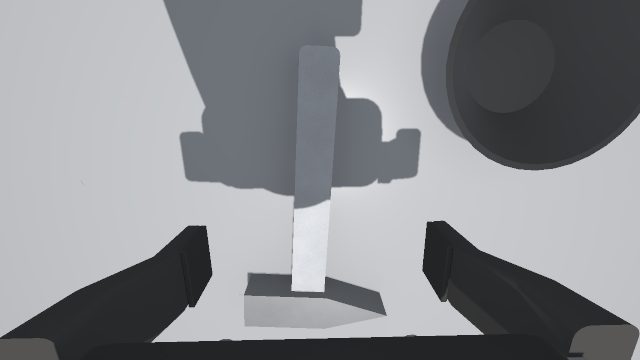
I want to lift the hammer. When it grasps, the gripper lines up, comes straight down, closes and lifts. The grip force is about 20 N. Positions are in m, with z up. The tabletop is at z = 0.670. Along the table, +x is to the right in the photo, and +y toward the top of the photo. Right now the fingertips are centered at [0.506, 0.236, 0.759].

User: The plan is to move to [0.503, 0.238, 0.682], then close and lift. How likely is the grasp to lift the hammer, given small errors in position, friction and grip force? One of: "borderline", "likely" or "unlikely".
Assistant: borderline

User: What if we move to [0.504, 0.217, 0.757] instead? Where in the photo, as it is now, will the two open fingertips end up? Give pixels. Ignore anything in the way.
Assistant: [213, 288] and [414, 284]

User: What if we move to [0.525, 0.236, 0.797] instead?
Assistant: [232, 319] and [537, 312]

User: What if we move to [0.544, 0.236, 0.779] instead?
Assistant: [303, 279] and [555, 274]
